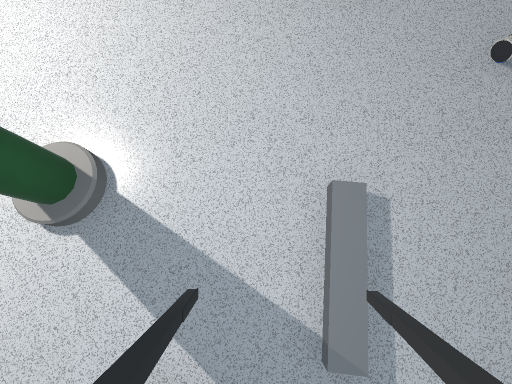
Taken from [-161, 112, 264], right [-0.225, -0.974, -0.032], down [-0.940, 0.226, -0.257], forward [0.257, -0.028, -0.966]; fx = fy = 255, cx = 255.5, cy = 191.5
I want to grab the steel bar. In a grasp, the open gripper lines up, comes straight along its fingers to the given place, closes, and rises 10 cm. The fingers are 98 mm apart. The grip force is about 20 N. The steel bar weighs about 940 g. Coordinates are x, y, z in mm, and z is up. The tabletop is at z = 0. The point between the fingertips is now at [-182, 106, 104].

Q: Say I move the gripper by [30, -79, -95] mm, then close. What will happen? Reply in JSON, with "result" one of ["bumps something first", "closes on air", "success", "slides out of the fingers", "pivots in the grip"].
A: {"result": "pivots in the grip"}

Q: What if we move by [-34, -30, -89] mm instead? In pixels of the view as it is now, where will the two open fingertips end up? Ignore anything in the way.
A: [262, 312] and [373, 314]

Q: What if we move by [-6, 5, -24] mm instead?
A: [200, 300] and [348, 302]
